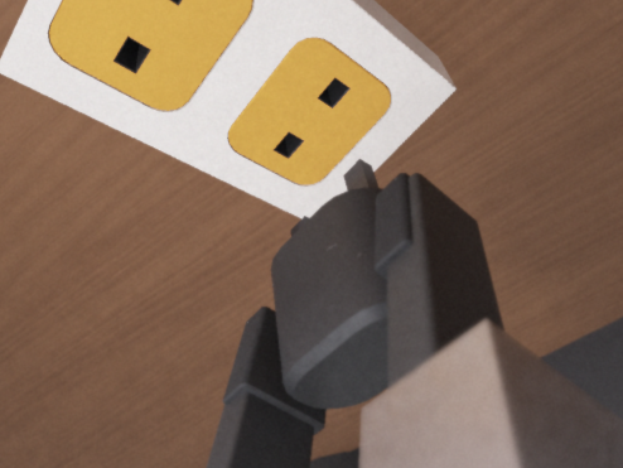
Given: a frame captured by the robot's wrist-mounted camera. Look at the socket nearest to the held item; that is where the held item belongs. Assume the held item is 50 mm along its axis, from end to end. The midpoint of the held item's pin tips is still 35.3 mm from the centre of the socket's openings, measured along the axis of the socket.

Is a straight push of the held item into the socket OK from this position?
Yes. It's lined up and straight, so push it straight in.
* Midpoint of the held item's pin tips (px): [329, 197]
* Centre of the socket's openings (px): [310, 120]
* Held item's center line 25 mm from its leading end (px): [346, 270]
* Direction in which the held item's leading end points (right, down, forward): [-0.21, -0.73, 0.65]
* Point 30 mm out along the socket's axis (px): [325, 184]
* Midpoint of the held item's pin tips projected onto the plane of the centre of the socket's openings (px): [311, 120]
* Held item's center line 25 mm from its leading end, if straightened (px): [346, 270]
